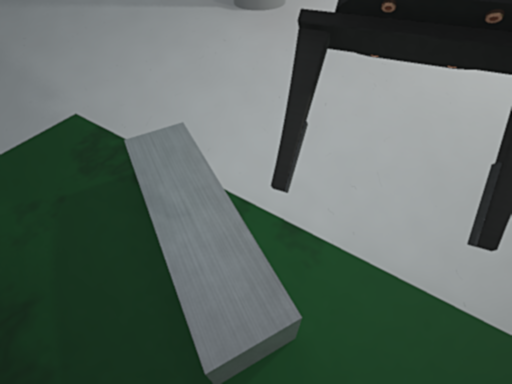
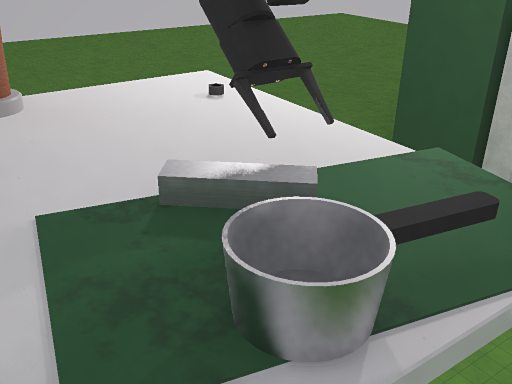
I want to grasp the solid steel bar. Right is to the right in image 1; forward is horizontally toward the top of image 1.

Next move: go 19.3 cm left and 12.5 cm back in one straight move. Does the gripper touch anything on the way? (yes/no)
yes
